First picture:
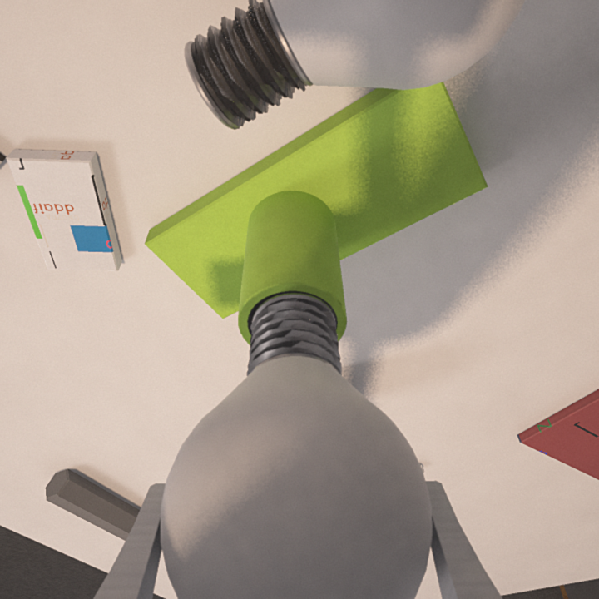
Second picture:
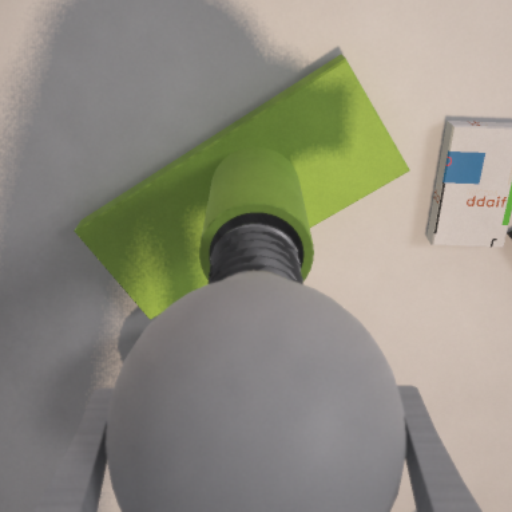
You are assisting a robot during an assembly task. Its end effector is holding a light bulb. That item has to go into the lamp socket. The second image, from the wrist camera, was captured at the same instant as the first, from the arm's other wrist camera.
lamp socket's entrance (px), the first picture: (292, 324)
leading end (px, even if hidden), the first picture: (293, 323)
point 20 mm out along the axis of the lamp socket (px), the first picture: (292, 376)
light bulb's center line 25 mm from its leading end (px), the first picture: (294, 387)
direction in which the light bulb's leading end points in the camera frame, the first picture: [-0.01, -0.65, 0.76]
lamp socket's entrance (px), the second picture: (256, 255)
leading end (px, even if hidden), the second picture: (255, 260)
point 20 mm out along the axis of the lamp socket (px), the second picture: (257, 293)
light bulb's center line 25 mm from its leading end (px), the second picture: (255, 314)
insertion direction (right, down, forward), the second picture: [0.00, -0.38, 0.93]
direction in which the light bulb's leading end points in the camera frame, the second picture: [0.00, -0.42, 0.91]
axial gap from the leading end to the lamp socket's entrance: 0.1 cm
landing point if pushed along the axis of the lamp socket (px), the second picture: (255, 259)
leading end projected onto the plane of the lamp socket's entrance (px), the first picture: (293, 322)

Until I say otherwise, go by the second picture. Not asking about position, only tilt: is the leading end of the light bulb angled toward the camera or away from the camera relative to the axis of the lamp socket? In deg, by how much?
toward, 3 degrees

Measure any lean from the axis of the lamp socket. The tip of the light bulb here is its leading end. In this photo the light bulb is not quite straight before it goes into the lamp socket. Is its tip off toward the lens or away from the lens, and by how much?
Toward the lens, 3°

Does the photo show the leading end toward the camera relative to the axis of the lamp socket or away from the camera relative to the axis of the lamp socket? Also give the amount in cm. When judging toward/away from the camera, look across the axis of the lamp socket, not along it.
away, 0.1 cm

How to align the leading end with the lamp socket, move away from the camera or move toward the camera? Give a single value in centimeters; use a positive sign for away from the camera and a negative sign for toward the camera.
-0.1

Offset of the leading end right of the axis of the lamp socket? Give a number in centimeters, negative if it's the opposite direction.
0.0

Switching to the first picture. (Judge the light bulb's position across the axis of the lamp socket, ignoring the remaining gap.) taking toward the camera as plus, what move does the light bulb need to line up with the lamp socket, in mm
-1 mm

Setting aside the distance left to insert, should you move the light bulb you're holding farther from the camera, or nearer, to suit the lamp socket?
Farther

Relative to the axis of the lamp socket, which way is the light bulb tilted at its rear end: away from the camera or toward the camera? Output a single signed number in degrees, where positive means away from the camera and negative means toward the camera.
-3

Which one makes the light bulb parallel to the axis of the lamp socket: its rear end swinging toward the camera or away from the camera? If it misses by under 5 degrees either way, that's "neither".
neither
